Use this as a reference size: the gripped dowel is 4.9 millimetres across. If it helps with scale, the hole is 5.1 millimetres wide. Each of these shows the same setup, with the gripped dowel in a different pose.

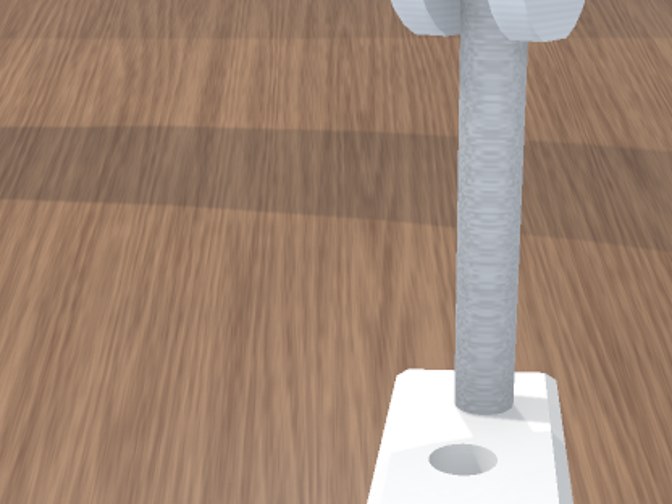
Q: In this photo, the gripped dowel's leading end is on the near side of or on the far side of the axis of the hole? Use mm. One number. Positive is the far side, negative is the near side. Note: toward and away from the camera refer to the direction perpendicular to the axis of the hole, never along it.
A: 9.9
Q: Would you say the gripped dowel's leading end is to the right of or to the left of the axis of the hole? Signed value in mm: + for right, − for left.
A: 1.5
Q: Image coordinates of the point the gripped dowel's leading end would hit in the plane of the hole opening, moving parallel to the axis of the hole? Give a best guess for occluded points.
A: [483, 404]

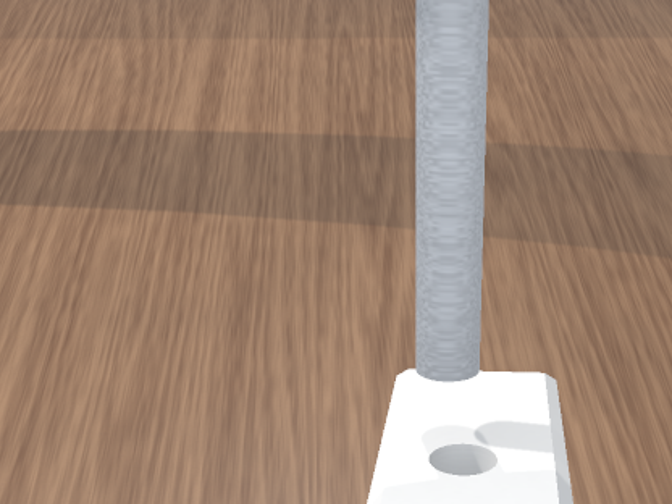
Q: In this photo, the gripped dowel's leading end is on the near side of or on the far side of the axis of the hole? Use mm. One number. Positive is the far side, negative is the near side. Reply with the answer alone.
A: 5.3
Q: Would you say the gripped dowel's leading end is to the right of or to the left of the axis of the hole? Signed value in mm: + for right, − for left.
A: -1.3
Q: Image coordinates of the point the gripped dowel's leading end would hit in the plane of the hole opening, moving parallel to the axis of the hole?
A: [446, 428]

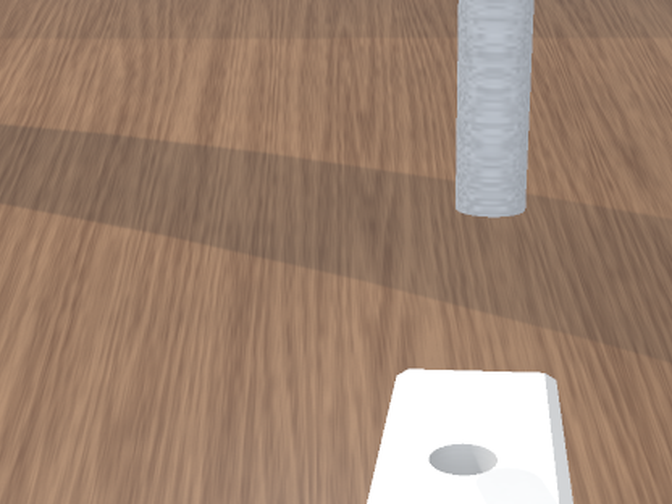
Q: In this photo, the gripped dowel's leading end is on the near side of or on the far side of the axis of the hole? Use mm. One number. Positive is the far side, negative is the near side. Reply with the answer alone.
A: 3.2
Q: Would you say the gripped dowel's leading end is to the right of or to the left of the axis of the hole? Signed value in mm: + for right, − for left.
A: 1.5
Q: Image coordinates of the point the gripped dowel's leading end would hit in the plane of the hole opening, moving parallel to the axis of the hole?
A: [483, 440]
